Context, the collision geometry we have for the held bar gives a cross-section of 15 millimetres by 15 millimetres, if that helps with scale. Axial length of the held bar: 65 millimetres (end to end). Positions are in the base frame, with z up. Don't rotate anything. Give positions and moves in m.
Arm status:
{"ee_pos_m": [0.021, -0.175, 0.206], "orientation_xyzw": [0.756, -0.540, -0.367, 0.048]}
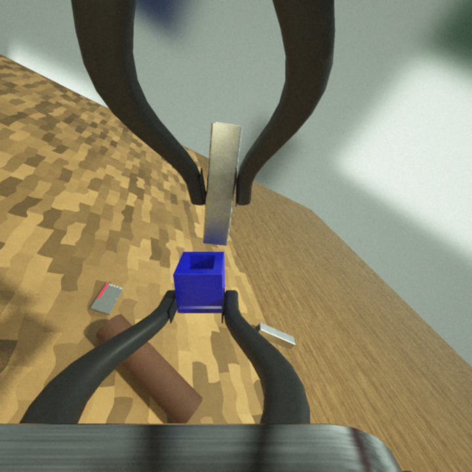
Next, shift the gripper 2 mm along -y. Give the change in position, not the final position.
[0.000, -0.002, 0.000]
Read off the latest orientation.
[0.756, -0.540, -0.367, 0.048]
